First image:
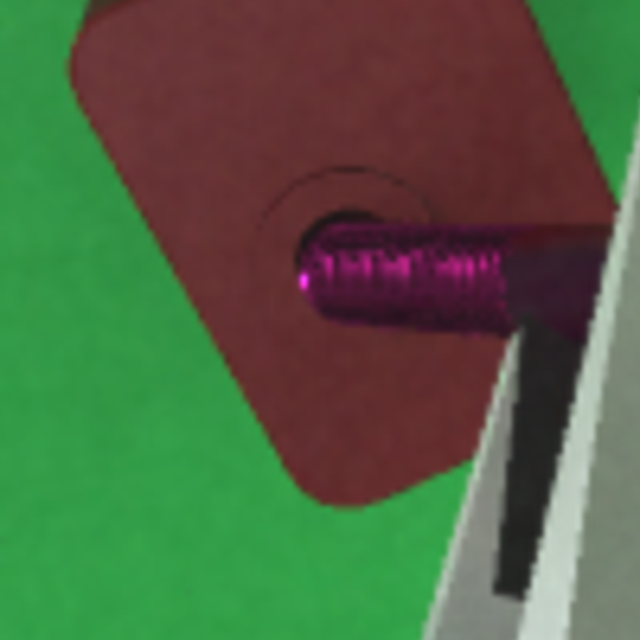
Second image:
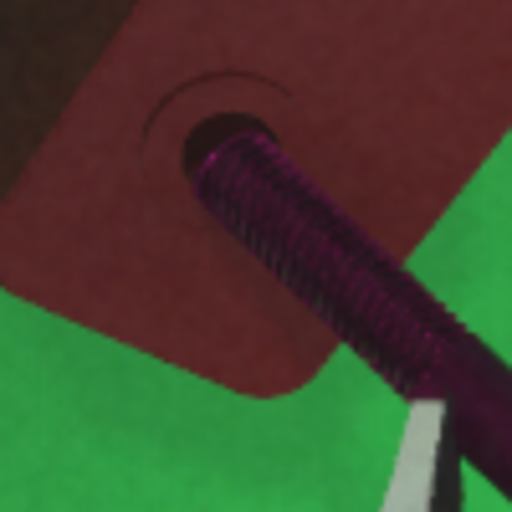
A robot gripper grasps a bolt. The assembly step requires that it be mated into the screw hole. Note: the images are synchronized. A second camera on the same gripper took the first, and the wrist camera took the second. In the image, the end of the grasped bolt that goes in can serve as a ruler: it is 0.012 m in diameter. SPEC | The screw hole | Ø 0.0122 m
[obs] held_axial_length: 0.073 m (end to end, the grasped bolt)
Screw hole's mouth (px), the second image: [231, 156]
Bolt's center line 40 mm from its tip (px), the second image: [456, 382]
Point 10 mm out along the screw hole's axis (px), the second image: [250, 197]
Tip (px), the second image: [229, 166]
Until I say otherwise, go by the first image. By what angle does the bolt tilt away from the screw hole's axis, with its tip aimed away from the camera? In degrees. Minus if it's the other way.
14
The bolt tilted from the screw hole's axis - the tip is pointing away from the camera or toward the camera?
Away
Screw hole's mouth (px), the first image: [349, 259]
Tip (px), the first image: [344, 273]
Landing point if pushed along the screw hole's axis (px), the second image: [223, 154]
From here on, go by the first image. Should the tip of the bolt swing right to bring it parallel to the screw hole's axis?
Yes
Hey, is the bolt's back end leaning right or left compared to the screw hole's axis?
Right
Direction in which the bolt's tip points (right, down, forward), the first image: [-0.68, -0.04, 0.73]
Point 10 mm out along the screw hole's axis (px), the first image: [354, 288]
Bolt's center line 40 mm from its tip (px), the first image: [555, 282]
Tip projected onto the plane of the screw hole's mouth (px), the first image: [342, 264]
